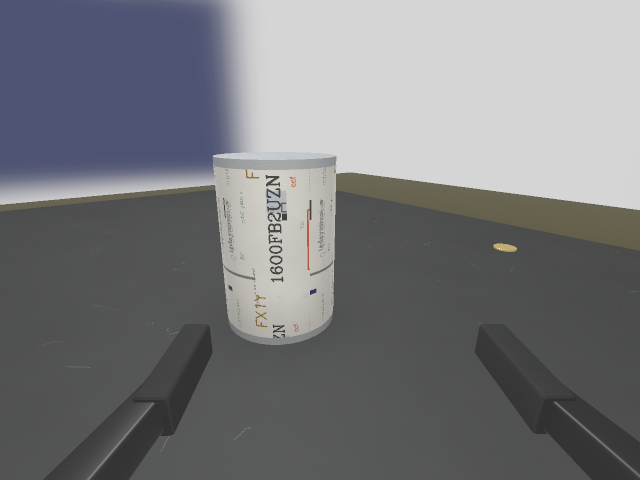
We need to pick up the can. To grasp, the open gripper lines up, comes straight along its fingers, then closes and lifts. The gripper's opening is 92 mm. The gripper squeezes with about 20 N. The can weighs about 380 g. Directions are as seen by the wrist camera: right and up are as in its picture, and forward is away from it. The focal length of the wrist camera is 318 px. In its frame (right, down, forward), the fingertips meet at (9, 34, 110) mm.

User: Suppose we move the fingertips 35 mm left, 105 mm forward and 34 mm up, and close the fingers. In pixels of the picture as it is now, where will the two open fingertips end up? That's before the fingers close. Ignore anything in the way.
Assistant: (212, 239) and (348, 240)

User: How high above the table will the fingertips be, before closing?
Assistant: 54 mm

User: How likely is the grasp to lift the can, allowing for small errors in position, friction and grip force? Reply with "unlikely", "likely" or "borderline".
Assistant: likely

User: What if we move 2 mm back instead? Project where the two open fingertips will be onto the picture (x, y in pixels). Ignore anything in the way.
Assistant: (209, 341) and (479, 340)

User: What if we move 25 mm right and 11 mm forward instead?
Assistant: (288, 330) and (528, 330)

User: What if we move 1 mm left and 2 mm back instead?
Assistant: (206, 341) and (476, 340)

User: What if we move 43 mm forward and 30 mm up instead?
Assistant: (242, 248) and (432, 248)

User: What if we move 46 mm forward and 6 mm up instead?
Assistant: (243, 297) and (430, 297)

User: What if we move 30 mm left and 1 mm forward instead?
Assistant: (125, 338) and (388, 337)

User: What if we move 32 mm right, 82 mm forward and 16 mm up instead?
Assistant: (311, 269) and (462, 269)
